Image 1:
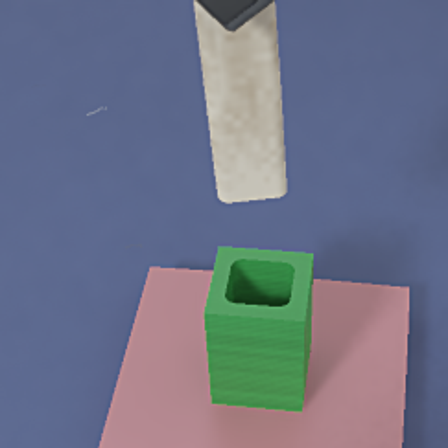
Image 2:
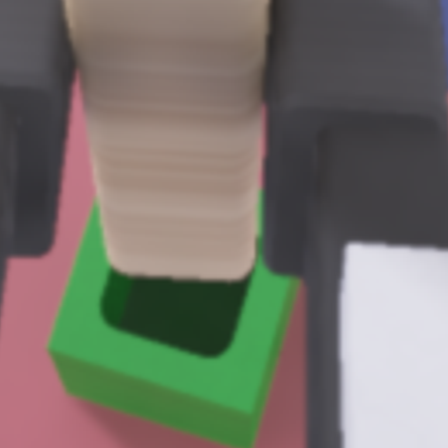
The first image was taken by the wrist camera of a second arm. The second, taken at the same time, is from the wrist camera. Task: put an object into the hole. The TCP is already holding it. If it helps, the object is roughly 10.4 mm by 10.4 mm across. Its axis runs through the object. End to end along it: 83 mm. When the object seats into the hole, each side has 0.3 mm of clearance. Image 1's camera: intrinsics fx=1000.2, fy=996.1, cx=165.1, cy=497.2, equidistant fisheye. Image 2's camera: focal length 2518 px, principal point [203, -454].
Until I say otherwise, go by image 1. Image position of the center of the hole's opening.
[260, 282]
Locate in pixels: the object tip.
[250, 179]
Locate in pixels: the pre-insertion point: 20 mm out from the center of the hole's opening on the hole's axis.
[257, 190]
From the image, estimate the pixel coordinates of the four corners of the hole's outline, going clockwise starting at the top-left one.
[232, 258], [295, 263], [289, 307], [223, 302]
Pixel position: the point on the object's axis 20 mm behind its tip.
[240, 70]
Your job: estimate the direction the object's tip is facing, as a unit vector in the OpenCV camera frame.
[0.13, 0.56, 0.82]
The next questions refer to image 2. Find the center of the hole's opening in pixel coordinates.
[180, 275]
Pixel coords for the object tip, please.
[184, 202]
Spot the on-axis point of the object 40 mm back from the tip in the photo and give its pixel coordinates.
[175, 25]
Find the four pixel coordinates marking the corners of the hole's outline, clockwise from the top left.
[135, 187], [266, 228], [226, 365], [92, 322]
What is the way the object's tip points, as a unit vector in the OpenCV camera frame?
[0.01, 0.48, 0.88]
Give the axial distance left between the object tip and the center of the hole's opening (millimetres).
22 mm
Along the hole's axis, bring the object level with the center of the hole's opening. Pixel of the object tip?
[190, 262]
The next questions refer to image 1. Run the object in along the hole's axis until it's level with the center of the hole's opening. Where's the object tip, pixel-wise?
[253, 279]
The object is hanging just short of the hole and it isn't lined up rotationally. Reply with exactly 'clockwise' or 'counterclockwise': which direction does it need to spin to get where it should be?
clockwise
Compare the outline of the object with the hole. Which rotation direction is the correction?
Clockwise
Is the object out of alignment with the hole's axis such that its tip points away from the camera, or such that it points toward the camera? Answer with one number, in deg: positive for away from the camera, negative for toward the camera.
-0.3
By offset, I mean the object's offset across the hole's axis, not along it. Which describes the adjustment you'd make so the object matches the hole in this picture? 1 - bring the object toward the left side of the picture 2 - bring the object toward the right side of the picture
2
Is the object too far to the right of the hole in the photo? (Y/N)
N
